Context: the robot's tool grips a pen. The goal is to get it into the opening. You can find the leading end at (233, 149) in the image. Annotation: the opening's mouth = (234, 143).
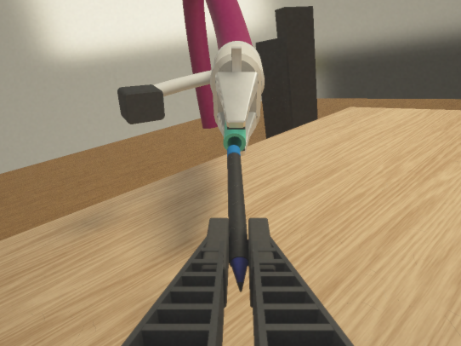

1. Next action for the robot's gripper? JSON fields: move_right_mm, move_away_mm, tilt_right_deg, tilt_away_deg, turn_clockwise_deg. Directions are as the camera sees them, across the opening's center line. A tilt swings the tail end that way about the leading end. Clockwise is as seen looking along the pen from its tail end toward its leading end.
{"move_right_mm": 0.6, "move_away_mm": 11.7, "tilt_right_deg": -3, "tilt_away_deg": 0, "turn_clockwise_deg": 0}
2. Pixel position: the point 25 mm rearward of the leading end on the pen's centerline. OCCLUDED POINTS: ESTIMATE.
(234, 173)
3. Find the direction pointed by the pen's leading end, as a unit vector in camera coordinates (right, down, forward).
[-0.04, -0.61, 0.79]
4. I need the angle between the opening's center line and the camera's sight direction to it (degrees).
31
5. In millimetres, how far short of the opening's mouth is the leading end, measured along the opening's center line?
27.5 mm
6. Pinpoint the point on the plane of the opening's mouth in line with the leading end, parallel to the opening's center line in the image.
(234, 128)
